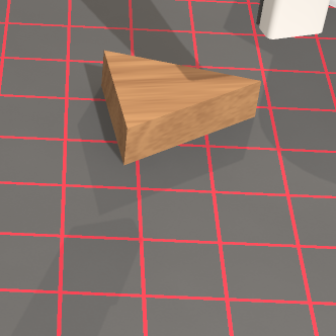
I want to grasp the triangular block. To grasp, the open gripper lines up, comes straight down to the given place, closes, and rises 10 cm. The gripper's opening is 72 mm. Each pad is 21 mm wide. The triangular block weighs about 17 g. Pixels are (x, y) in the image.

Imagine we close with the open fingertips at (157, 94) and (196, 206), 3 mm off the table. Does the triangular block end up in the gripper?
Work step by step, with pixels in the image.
Way in: a finger hits the triangular block at (136, 63).
Answer: No
